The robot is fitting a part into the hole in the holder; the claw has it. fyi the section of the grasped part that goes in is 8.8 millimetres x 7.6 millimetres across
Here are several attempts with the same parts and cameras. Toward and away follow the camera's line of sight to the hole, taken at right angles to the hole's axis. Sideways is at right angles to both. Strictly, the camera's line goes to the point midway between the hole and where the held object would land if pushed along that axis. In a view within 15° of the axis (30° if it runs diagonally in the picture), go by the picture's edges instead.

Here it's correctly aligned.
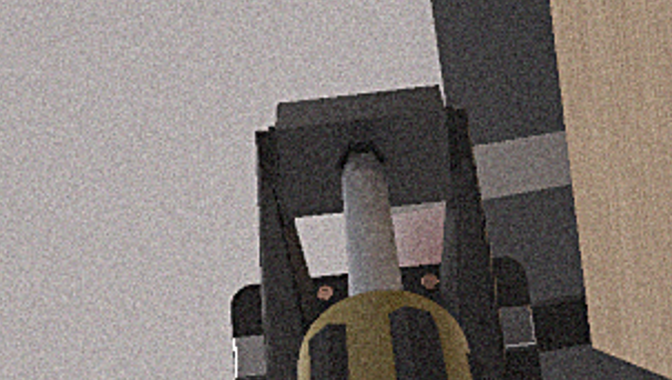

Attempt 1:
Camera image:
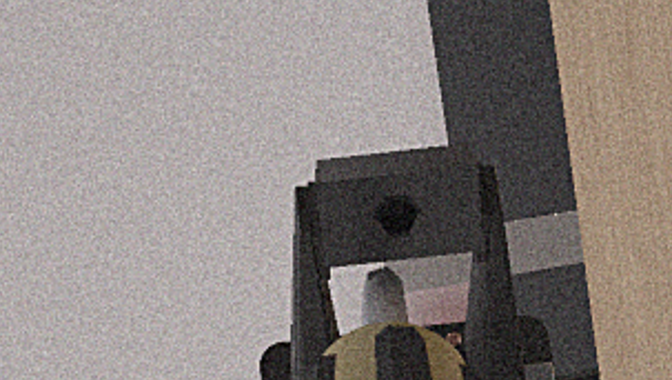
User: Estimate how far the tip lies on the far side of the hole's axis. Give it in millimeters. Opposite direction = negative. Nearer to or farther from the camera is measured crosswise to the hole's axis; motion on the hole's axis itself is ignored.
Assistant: 11
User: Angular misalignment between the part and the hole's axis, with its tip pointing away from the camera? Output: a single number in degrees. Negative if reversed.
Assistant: 10.4
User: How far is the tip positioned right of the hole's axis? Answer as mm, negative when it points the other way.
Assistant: -5
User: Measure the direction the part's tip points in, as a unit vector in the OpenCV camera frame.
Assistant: [0.00, -0.32, 0.95]

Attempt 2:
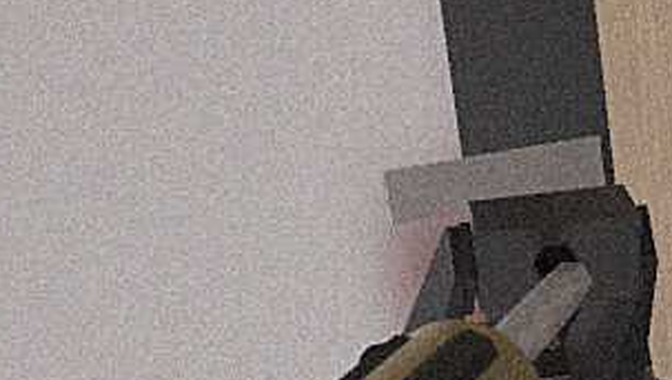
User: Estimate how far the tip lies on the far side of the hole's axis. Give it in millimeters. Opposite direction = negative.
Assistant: -1
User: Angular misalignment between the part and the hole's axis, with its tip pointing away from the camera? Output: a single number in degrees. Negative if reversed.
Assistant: 22.1
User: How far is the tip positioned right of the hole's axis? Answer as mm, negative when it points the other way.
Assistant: 2
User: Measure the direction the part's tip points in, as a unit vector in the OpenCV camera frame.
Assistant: [0.38, -0.33, 0.87]

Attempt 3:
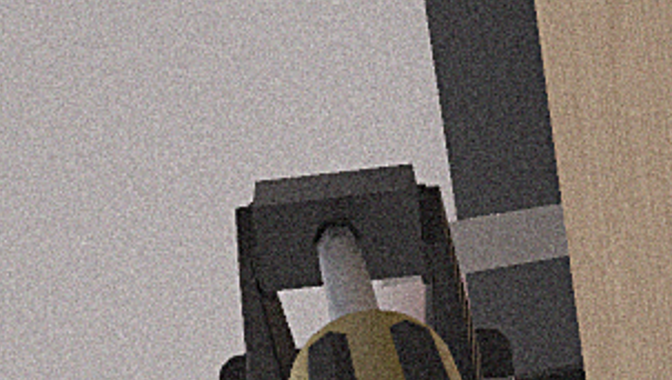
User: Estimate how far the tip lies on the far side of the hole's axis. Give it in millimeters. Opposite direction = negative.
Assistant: 0
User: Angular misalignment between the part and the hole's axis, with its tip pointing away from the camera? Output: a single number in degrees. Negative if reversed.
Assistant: 5.4
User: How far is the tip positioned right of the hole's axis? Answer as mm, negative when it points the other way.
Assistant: 0
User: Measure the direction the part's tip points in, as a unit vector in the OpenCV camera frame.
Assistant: [-0.09, -0.41, 0.91]
